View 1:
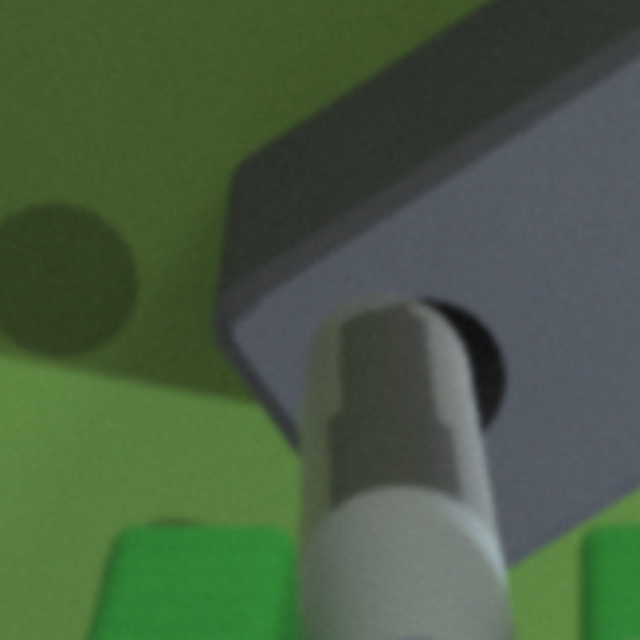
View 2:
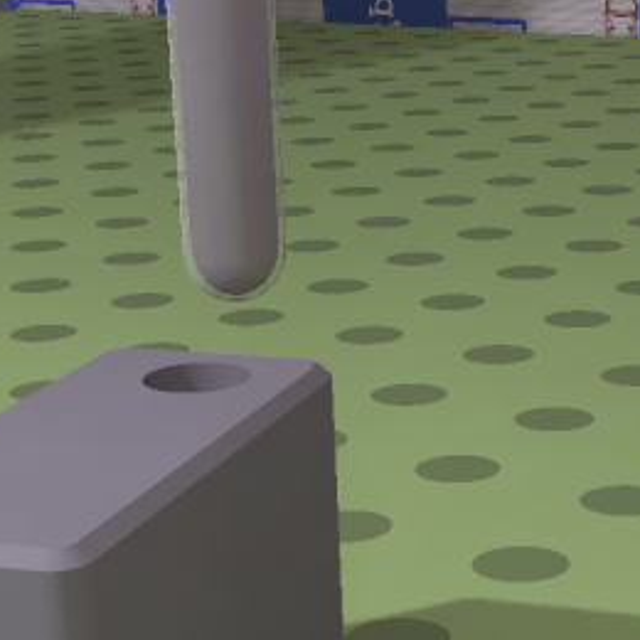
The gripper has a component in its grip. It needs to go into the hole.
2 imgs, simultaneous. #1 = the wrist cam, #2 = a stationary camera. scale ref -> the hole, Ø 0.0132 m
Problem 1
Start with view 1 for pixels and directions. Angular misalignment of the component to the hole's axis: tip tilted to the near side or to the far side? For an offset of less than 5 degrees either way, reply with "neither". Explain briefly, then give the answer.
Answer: Tip at (383, 353)
50 mm back along its center line: (403, 612)
If it were straight, that would be at (403, 612)
The difference has a component of 0.0 px to the near side
At about 16.04 px/mm, that's 0.0 / 16.04 = 0.0 mm
Its tail end leans asin(0.0 / 50) = 0° that way
Final answer: neither

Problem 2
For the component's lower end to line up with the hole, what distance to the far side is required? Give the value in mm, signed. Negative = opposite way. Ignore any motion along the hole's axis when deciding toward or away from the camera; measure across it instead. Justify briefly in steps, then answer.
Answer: View 1: tip at (383, 353), hole at (423, 379)
View 2: tip at (238, 299), hole at (196, 377)
Let g be the gap along the axis, d the offset away from view 1's camera, and s the offset to the right in view 1
s ≈ -2.8 mm
In view 1 it looks -2.2 mm out along the axis: 0.31 g + 0.95 d + 0.02 s = -2.2
In view 2 it looks 8.8 mm out along the axis: 0.96 g + 0.22 d - 0.16 s = 8.8
Solving: g = 10.0 mm, d = -5.5 mm
Final answer: 5.5

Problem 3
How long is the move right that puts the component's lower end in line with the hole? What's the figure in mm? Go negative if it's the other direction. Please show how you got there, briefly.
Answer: Tip at (383, 353), hole at (423, 379)
Gap along the axis ≈ 10.0 mm
Pushed straight in, it lands at (380, 316)
Its miss has a component of 36.1 px left
Scale that way ≈ 12.78 px/mm
Offset = 36.1 / 12.78 = 2.8 mm
Final answer: 2.8

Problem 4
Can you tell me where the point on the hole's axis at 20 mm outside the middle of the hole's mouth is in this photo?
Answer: (433, 464)

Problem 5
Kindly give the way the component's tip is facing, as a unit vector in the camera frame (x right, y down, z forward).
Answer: [-0.12, -0.39, 0.91]

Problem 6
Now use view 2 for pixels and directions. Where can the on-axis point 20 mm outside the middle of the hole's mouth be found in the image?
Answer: (185, 213)

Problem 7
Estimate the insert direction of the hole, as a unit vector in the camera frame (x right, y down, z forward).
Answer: [0.03, 0.94, 0.33]

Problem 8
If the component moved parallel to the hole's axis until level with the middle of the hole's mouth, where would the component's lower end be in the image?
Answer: (243, 380)
